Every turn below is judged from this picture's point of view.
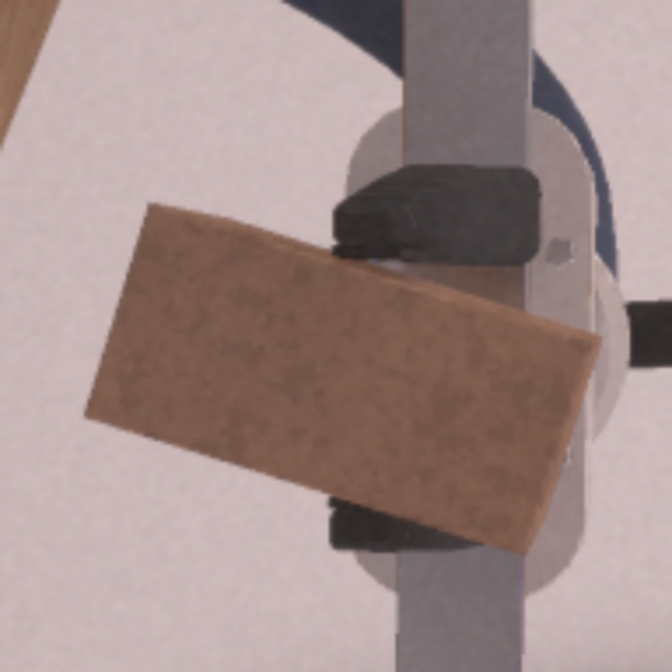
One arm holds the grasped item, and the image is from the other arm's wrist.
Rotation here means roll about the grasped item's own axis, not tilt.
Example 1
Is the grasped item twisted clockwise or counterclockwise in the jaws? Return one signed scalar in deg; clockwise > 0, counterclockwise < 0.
17
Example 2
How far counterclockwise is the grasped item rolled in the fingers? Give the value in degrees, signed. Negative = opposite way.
-17
